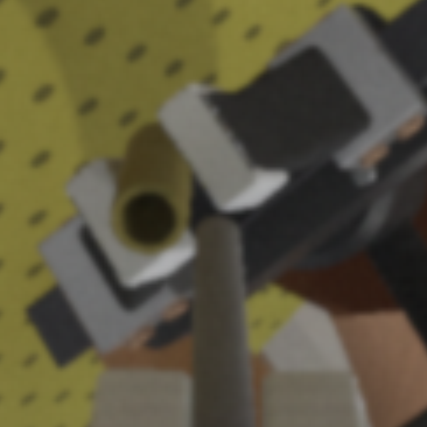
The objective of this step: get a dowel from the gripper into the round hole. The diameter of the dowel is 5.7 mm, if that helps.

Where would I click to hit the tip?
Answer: (217, 238)
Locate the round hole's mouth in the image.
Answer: (148, 219)
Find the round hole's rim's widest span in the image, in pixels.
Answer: 57
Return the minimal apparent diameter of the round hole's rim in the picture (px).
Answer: 54
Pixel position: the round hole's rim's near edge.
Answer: (151, 192)
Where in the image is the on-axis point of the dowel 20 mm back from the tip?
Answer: (219, 311)
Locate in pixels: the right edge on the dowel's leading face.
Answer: (239, 240)
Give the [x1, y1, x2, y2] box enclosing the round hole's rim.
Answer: [119, 192, 177, 246]
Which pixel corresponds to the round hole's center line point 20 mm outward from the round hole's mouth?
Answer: (135, 294)
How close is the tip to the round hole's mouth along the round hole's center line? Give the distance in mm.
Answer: 7 mm
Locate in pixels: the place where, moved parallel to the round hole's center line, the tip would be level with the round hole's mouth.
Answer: (217, 214)
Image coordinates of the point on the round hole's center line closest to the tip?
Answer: (144, 243)
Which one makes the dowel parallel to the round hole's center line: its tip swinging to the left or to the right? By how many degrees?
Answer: 1° right
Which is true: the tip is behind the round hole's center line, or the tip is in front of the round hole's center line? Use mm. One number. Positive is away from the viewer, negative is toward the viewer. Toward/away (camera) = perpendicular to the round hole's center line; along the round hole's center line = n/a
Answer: -2
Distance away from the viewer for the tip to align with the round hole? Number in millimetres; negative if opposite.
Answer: 2
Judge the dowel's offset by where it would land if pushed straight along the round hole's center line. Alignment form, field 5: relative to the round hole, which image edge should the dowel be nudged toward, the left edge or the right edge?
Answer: Left edge
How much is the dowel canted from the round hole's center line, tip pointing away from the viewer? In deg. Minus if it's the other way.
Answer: 3
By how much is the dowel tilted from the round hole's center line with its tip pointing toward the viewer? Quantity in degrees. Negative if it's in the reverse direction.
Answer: -3
